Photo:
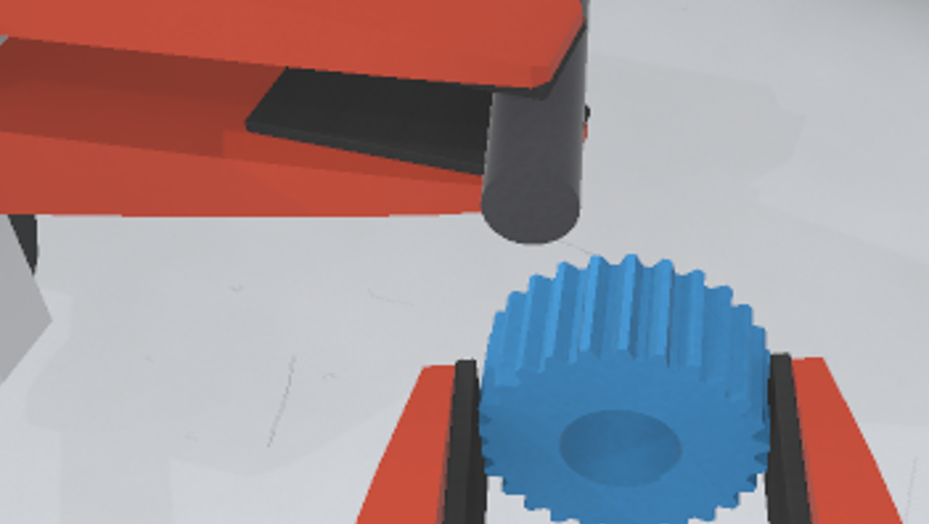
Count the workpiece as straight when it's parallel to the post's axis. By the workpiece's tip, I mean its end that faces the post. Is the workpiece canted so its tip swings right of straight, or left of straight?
Right

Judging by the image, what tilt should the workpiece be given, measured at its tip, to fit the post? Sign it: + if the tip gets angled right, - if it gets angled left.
-3.3°

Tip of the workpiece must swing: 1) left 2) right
1

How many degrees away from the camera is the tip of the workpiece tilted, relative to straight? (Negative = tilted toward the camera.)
-1.8°

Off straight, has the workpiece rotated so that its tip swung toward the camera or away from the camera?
Toward the camera

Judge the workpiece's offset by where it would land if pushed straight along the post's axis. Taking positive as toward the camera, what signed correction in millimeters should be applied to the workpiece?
-1.8 mm

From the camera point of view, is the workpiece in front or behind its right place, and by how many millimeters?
In front, 1.8 mm

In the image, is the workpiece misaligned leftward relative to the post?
No
